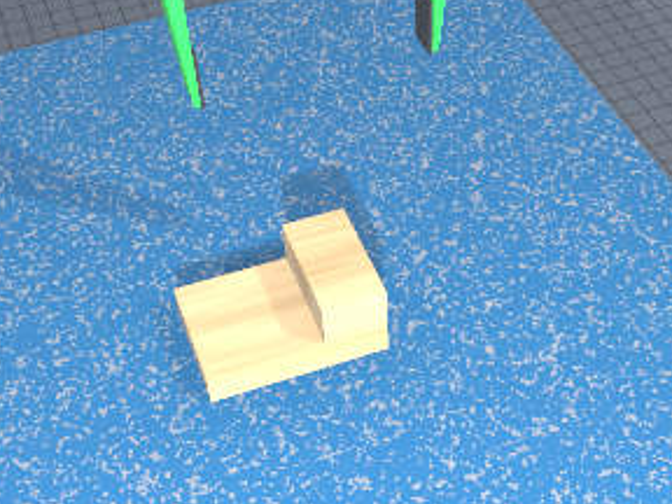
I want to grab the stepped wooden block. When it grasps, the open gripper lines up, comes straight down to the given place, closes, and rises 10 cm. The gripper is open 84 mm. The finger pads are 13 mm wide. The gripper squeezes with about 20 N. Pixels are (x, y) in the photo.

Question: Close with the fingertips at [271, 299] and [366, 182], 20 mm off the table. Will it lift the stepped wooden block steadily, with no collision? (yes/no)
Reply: no
